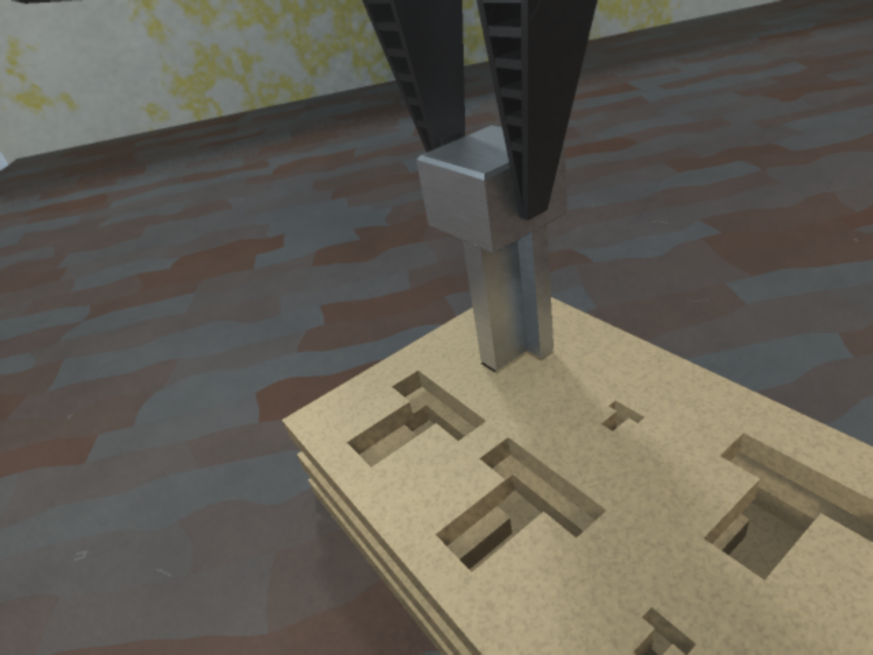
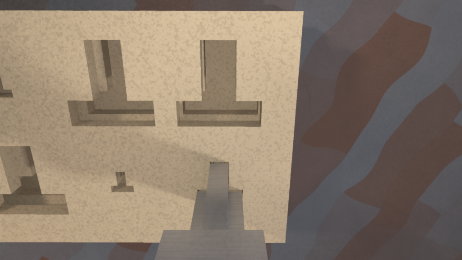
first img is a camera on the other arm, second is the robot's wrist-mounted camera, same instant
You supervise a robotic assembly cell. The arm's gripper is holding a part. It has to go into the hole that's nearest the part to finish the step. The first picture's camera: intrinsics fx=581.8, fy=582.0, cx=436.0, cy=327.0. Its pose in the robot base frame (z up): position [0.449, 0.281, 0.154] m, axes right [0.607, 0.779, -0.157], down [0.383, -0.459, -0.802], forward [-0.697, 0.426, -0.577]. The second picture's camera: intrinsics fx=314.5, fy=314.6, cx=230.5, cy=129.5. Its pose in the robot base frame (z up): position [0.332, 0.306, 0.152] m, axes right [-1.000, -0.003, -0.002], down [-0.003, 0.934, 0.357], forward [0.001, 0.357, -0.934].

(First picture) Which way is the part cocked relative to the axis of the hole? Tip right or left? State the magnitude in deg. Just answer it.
0°
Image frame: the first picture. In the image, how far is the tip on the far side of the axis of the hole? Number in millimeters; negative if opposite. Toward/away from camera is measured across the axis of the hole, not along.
-0.1
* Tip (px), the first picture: [511, 353]
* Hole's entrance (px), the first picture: [510, 353]
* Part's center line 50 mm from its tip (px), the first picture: [495, 210]
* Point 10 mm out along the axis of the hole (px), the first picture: [508, 328]
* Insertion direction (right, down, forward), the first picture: [0.16, 0.80, 0.58]
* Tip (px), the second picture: [219, 182]
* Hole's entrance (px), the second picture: [219, 182]
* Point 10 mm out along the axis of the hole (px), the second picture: [219, 195]
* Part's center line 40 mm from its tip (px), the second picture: [215, 249]
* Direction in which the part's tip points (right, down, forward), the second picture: [0.00, -0.36, 0.93]
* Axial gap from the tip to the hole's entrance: 0.2 mm
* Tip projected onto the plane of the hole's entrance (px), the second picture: [219, 182]
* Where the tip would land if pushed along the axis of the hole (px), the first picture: [511, 354]
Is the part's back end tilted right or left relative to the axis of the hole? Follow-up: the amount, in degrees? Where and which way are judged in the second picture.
0°
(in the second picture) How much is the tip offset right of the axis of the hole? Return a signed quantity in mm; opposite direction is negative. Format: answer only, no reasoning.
-0.2
